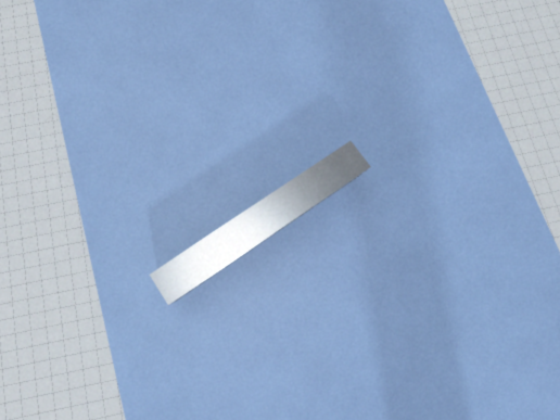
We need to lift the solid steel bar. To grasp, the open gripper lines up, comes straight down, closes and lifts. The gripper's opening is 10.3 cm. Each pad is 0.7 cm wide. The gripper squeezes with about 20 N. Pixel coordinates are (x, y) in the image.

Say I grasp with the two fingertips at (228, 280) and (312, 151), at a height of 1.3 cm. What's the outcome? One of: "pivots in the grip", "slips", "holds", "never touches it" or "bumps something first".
pivots in the grip
